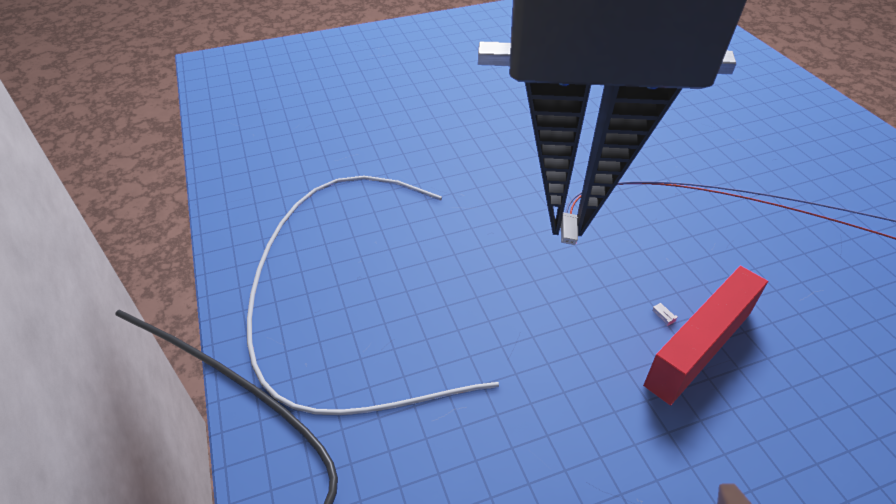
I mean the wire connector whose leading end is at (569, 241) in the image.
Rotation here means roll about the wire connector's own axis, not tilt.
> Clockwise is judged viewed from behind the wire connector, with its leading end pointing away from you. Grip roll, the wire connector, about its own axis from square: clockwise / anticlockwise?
anticlockwise
